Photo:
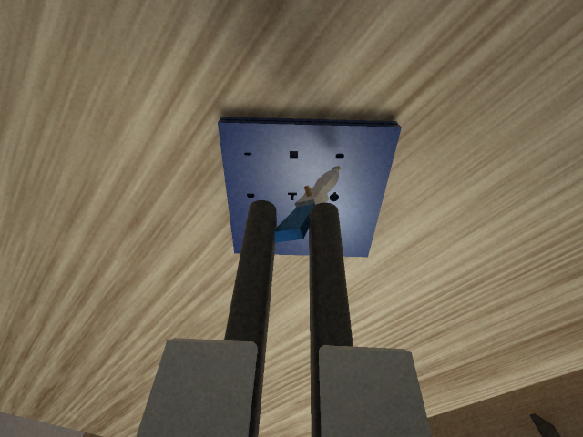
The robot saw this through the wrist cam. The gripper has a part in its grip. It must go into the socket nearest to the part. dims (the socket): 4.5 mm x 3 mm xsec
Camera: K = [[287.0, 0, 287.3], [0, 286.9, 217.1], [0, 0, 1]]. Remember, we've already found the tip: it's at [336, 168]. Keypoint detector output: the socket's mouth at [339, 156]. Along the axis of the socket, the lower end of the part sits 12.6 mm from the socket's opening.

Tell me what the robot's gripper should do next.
Tilt the part's rear end 16° right and 15° farther from the camera, pivoting on its tip. Turn it 23° clockwise, as seen from its rear end. Shift the part 0.003 m right. Then guide it straight in.

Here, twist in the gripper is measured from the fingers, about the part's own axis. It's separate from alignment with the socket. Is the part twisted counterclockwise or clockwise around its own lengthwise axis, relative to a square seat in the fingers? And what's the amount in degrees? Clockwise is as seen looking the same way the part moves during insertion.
Can't tell exactly from this view: somewhere between 9° counterclockwise and 44° counterclockwise. I'd look again from closer, or from another side.

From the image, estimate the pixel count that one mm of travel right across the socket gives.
1.8

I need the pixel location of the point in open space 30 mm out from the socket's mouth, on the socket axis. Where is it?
[347, 183]

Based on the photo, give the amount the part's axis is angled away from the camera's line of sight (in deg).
21

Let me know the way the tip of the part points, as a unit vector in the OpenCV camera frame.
[0.36, -0.43, 0.83]

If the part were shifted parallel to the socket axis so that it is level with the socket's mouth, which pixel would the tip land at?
[334, 158]
